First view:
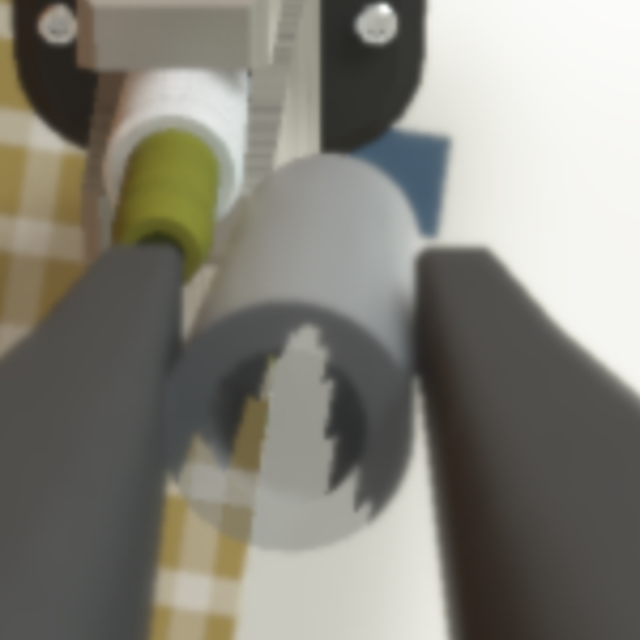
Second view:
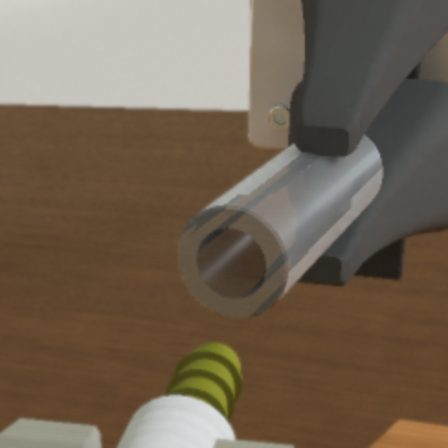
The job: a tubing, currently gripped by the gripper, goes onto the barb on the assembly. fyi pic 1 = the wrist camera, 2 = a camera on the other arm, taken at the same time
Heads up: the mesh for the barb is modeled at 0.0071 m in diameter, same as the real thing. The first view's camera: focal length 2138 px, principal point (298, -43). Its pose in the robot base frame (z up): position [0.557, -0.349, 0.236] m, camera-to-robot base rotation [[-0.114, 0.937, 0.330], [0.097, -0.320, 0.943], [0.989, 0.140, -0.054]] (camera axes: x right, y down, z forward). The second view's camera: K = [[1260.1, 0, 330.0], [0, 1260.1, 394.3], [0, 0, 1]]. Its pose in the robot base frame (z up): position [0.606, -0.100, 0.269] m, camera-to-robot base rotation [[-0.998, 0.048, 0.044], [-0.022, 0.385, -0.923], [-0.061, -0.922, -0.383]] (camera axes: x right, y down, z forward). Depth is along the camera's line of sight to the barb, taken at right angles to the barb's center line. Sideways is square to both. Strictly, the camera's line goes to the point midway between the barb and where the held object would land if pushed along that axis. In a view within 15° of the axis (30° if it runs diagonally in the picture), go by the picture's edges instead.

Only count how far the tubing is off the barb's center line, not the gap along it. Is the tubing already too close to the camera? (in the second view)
Yes
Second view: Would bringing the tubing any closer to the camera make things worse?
Yes
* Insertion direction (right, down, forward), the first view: [0.00, -0.24, 0.97]
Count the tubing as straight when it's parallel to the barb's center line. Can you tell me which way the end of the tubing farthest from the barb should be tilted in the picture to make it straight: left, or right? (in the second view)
Left
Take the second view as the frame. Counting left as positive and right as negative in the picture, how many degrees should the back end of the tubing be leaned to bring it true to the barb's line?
10.3°
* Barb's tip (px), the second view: (214, 366)
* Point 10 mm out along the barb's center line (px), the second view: (231, 326)
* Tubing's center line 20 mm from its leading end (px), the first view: (310, 317)
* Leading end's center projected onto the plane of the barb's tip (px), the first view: (326, 236)
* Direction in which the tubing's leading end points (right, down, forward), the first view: [0.06, -0.08, 1.00]
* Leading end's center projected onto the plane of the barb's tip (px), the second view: (229, 268)
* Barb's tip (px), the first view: (158, 256)
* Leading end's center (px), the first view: (327, 243)
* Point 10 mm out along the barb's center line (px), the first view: (148, 317)
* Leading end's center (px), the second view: (231, 263)
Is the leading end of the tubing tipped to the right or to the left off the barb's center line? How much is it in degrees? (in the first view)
4.0° right
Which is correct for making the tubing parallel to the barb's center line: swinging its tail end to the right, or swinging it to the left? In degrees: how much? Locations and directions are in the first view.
4.0° right
